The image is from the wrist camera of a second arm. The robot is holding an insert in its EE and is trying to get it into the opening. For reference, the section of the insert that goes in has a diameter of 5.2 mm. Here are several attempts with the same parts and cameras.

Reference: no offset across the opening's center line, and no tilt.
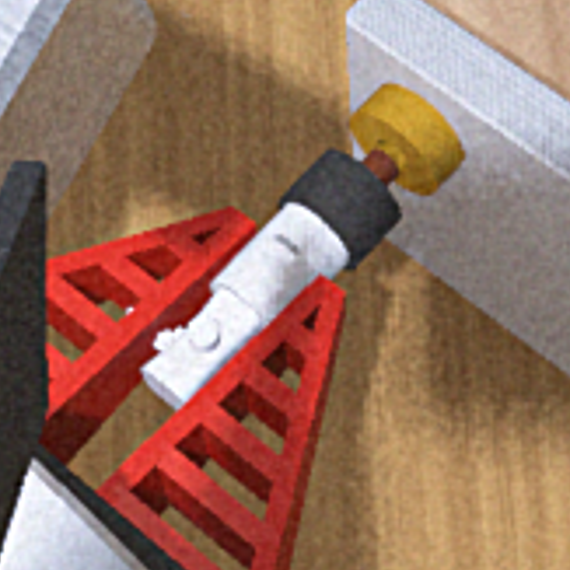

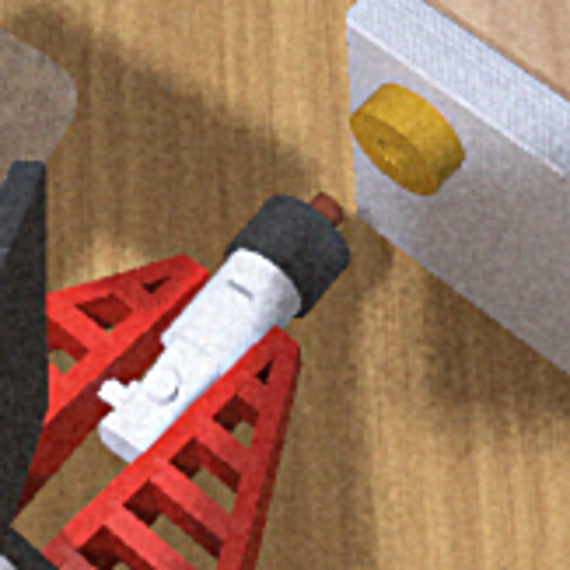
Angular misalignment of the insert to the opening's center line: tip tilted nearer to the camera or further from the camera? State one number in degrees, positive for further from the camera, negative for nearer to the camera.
7
